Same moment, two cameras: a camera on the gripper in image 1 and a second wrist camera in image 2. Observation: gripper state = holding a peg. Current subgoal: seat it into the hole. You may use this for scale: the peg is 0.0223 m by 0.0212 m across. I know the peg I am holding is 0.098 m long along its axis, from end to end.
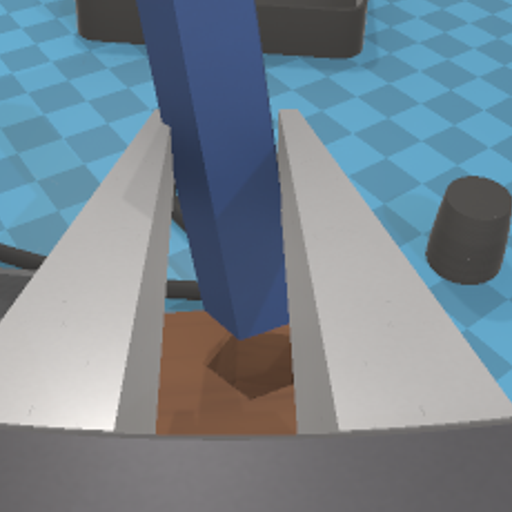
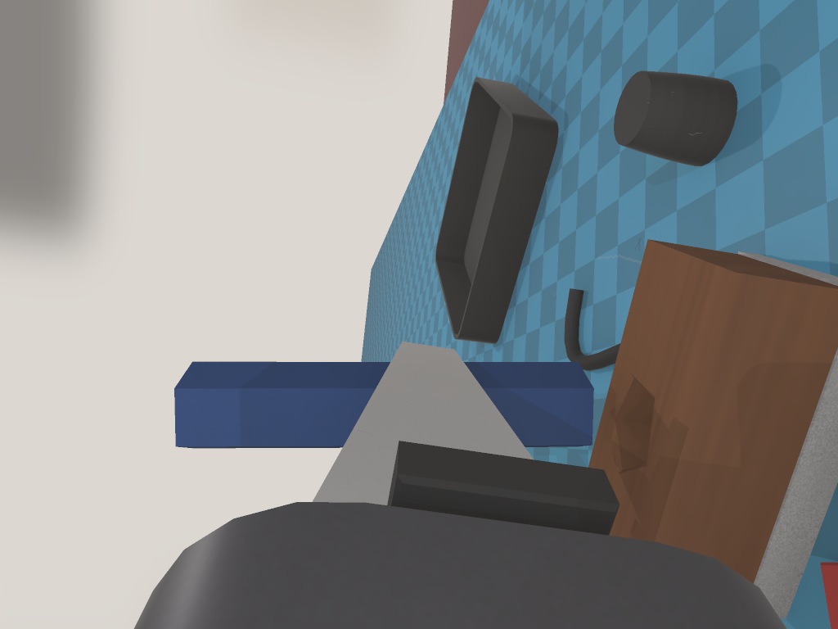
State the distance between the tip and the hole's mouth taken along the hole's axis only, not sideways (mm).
10.1

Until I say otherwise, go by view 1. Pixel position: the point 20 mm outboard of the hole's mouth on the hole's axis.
(262, 294)

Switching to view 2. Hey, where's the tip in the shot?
(581, 407)

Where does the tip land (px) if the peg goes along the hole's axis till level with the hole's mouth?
(619, 413)

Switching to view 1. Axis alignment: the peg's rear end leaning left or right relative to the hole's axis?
left

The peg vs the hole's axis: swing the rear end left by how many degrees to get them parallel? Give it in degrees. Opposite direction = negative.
-8

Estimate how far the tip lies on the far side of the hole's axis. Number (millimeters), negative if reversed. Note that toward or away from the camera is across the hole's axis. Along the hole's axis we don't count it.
7.4

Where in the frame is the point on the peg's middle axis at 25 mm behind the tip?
(239, 219)

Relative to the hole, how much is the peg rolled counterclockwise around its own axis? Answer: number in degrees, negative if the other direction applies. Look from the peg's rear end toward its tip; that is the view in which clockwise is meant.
-7

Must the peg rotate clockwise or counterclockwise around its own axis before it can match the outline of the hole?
counterclockwise

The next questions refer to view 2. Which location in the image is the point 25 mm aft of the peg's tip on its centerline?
(483, 408)

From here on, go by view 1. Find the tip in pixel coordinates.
(254, 304)

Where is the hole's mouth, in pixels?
(259, 357)

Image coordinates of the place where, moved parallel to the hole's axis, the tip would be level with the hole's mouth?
(253, 335)

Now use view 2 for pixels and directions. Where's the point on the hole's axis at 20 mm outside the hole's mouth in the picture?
(550, 414)

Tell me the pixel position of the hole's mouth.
(630, 425)

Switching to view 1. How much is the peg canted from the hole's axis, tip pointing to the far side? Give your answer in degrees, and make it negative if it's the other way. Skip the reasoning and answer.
2

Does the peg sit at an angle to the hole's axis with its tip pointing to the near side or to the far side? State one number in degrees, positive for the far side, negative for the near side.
2
